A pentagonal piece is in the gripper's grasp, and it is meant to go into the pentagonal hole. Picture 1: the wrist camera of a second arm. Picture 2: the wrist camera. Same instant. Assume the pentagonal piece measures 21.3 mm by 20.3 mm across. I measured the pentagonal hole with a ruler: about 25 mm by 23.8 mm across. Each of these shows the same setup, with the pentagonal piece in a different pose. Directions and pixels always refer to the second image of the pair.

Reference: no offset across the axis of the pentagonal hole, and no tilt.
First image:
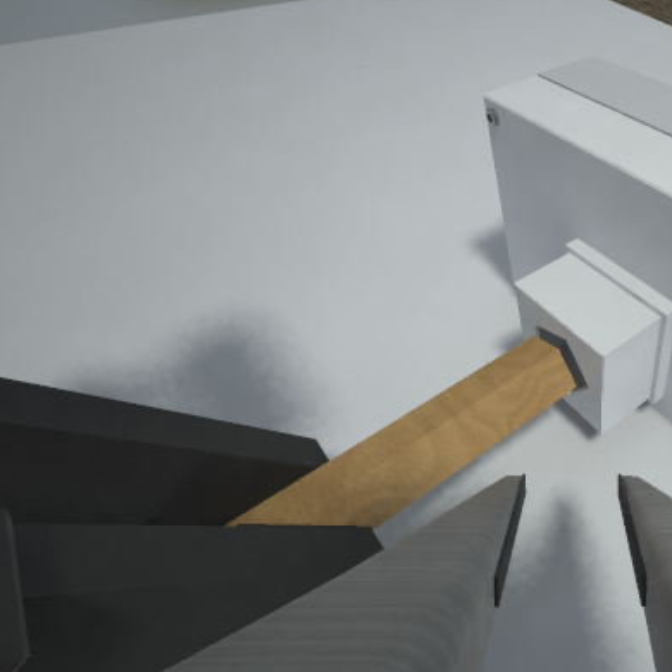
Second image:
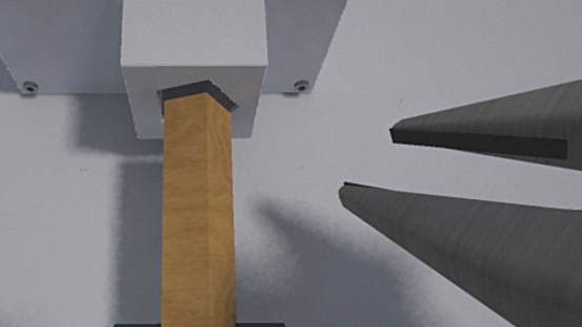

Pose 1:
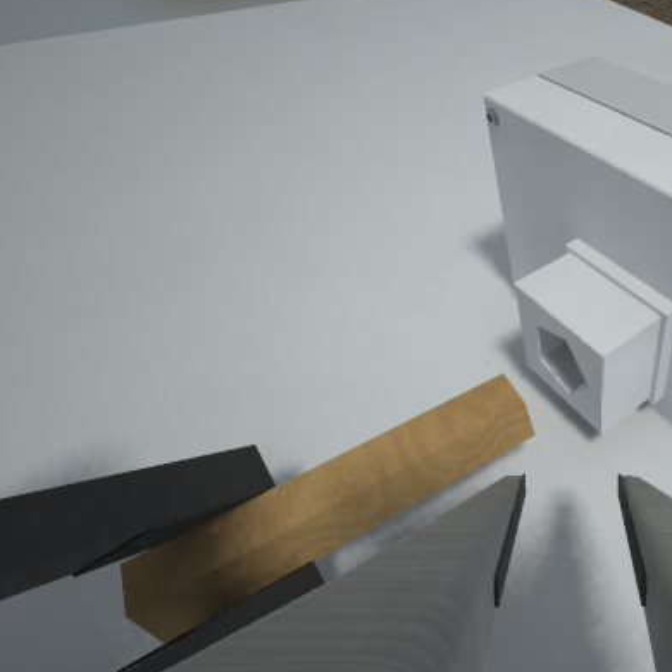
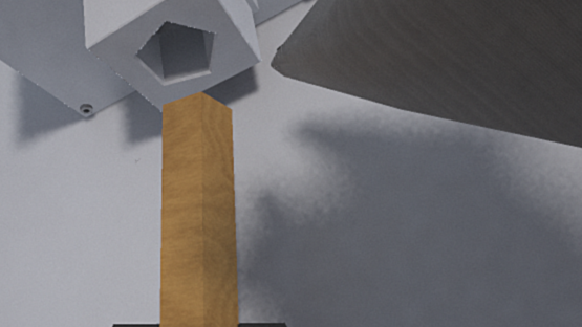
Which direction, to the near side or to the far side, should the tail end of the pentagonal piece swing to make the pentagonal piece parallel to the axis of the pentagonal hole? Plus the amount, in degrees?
3 degrees to the near side
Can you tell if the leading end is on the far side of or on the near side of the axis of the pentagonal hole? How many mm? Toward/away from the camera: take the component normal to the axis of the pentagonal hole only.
6.3 mm to the far side
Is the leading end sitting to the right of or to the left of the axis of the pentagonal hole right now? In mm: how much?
3.1 mm right
